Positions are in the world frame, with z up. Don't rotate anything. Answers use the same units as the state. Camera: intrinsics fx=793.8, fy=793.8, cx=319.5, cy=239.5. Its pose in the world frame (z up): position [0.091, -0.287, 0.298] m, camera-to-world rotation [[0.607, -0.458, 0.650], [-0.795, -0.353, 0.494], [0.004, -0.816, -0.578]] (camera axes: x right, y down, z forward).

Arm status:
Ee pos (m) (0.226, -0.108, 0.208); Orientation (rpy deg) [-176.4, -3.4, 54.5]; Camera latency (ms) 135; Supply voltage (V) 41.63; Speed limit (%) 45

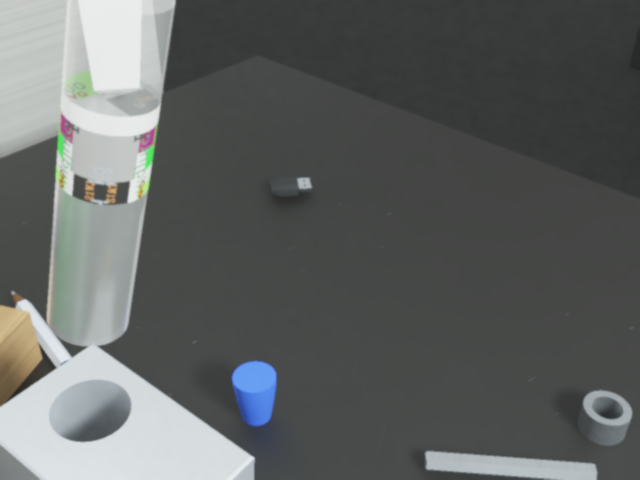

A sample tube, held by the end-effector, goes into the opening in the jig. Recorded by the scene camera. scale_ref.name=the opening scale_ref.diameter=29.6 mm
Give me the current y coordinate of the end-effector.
-0.108 m
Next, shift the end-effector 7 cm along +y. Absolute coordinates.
(0.226, -0.038, 0.208)
